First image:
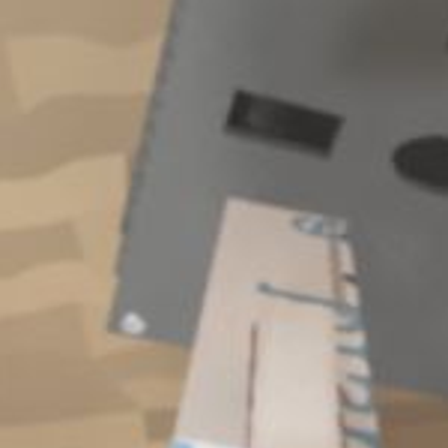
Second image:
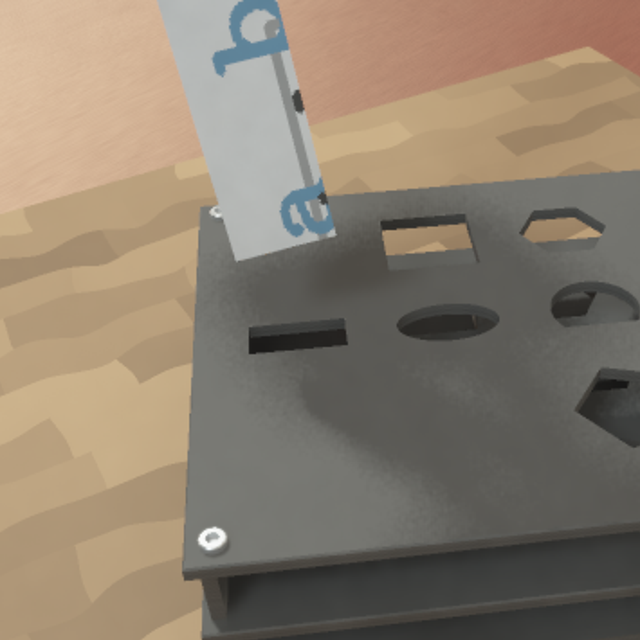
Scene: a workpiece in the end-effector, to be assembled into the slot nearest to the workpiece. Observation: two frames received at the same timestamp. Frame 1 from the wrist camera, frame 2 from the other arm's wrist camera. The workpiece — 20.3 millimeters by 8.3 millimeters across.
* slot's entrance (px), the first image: [283, 125]
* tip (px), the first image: [282, 233]
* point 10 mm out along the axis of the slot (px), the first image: [286, 155]
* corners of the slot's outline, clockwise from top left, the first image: [235, 88], [346, 117], [328, 160], [221, 133]
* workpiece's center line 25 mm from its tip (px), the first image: [279, 289]
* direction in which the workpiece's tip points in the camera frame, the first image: [0.05, -0.47, 0.88]
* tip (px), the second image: [284, 243]
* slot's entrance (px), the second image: [297, 335]
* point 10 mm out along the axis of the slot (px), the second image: [293, 299]
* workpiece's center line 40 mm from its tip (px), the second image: [227, 35]
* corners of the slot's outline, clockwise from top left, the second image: [248, 327], [344, 318], [347, 345], [249, 354]
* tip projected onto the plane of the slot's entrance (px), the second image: [298, 348]
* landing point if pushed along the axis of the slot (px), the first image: [276, 144]
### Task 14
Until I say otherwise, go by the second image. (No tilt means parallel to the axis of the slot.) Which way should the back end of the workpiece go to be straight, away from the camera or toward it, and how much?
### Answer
Toward the camera, 18 degrees.
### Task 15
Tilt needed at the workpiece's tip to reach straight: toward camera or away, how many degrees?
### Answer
Away, 18°
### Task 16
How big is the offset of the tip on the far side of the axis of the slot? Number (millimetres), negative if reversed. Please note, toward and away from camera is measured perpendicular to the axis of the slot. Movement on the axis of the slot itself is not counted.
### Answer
-4.3
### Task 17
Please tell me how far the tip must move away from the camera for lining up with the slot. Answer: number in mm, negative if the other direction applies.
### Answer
4.3
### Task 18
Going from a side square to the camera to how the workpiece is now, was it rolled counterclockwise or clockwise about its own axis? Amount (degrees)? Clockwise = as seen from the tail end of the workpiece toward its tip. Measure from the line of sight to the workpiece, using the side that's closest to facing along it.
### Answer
0°
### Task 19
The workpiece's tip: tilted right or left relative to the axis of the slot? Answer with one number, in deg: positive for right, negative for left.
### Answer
8
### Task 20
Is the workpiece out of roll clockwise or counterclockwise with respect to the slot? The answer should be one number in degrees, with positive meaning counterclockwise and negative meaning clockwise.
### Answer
6
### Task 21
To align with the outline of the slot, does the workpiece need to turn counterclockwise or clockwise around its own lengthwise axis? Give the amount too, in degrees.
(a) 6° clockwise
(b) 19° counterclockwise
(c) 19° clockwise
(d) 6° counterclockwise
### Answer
a
